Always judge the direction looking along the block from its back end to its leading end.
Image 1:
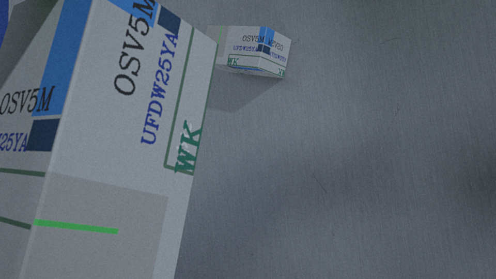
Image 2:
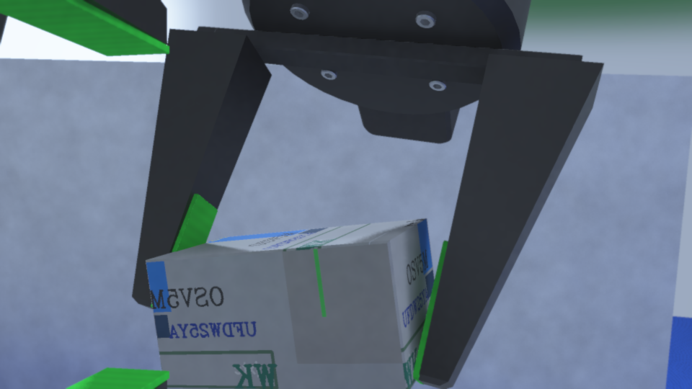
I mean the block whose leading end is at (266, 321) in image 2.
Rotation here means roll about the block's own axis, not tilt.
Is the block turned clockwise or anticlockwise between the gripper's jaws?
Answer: clockwise

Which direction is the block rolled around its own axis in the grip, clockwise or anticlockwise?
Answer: clockwise
